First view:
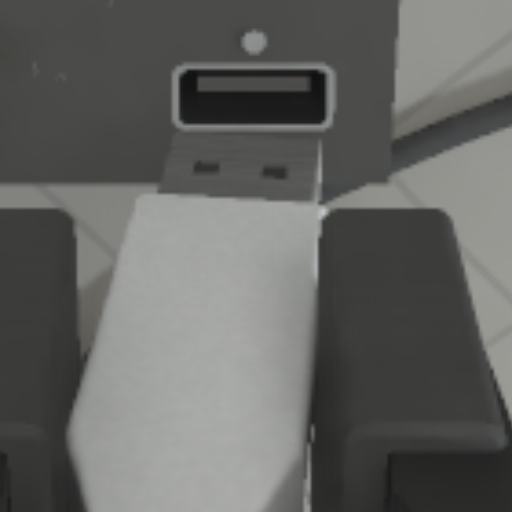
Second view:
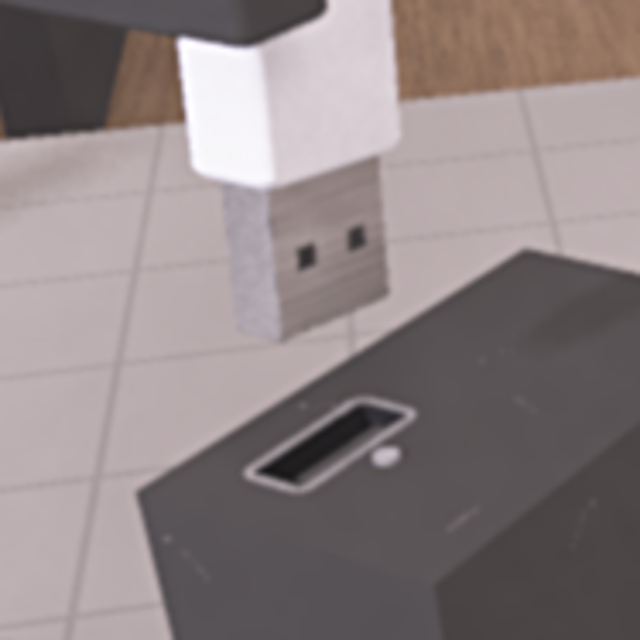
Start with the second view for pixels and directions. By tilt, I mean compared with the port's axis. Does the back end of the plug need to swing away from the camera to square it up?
No

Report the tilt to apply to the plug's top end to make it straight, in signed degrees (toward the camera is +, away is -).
+5°

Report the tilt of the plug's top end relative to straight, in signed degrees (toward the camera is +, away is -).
-5°

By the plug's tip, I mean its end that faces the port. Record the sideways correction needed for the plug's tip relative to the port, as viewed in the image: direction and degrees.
Right, 5°

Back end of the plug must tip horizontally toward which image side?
Left

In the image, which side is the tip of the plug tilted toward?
Left
